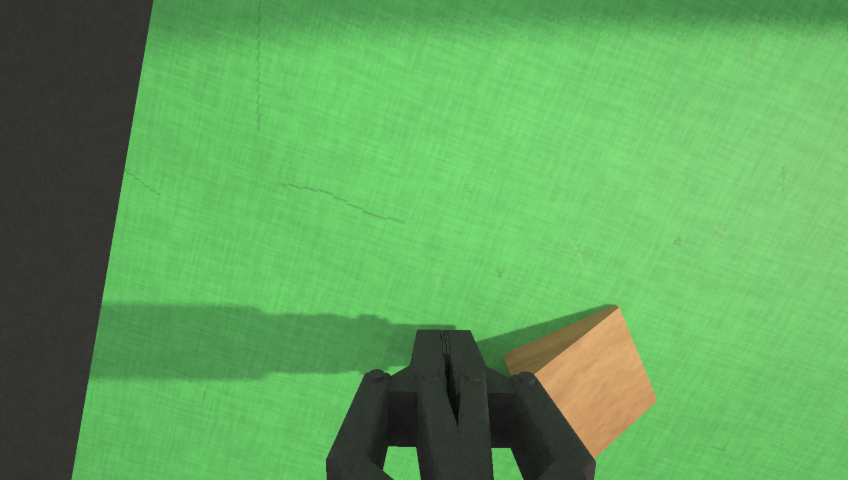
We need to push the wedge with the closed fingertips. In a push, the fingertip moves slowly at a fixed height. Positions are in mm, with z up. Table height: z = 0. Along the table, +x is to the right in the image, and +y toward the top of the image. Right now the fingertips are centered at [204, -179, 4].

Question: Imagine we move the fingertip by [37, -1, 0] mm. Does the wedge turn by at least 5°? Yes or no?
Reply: Yes

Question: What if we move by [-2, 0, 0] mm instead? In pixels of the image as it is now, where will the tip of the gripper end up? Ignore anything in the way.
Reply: [437, 351]

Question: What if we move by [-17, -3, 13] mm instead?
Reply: [394, 376]

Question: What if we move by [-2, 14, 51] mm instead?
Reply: [447, 406]
